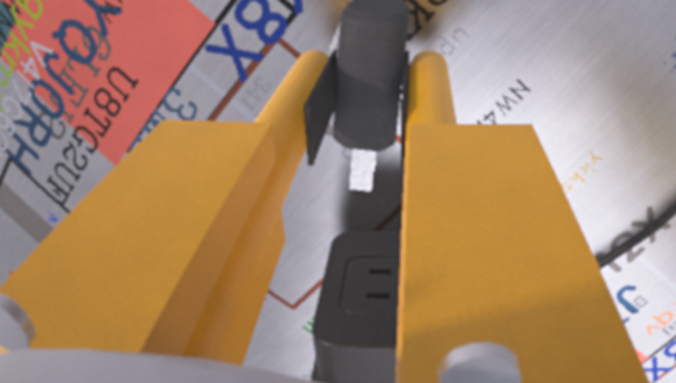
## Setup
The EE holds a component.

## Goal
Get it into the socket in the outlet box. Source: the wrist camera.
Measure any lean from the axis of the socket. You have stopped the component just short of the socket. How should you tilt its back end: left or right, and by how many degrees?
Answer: Left, 6°
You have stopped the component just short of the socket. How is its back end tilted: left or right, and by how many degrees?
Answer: Right, 6°
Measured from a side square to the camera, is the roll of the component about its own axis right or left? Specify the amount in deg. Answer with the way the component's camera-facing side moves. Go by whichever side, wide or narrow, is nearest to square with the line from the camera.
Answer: Left, 3°
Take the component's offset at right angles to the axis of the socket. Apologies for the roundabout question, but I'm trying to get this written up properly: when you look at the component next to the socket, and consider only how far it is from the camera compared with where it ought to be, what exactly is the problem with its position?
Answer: It's too far from the camera
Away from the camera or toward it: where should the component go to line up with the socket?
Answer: Toward it
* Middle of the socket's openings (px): (379, 283)
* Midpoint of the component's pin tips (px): (362, 179)
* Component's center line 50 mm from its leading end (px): (376, 18)
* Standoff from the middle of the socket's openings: 36.8 mm
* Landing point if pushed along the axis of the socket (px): (367, 274)
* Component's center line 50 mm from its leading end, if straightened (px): (356, 17)
